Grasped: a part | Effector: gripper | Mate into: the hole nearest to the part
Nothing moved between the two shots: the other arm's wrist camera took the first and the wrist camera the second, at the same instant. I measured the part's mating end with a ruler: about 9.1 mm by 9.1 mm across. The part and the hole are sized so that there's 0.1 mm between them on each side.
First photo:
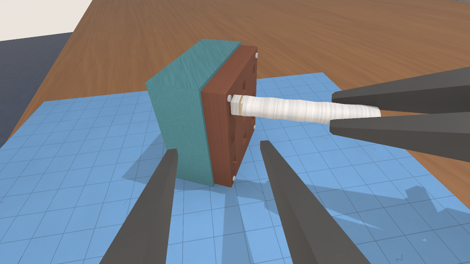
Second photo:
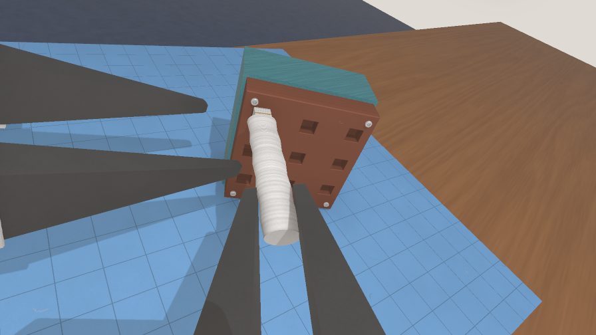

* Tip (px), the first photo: [232, 104]
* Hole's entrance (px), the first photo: [231, 108]
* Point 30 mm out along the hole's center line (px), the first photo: [278, 115]
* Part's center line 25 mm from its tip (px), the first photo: [272, 108]
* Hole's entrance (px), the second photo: [259, 118]
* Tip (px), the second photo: [260, 114]
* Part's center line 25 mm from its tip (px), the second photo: [265, 142]
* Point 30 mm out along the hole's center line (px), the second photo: [260, 152]
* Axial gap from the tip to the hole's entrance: 0.6 mm
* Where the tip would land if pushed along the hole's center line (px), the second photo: [260, 113]
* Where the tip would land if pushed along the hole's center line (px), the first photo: [231, 104]

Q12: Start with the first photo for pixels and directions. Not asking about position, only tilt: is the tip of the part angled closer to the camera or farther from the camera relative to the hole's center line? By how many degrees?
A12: 4° closer

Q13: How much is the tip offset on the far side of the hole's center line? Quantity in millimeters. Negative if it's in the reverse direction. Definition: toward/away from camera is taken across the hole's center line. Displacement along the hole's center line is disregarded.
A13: -1.9

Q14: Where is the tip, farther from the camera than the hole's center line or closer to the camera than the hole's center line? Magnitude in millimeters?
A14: 1.9 mm closer

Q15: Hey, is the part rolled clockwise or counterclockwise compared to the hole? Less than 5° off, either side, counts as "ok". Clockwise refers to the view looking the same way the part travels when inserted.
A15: ok

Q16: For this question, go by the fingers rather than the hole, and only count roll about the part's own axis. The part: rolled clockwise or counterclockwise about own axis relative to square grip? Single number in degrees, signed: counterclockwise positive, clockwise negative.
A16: -17
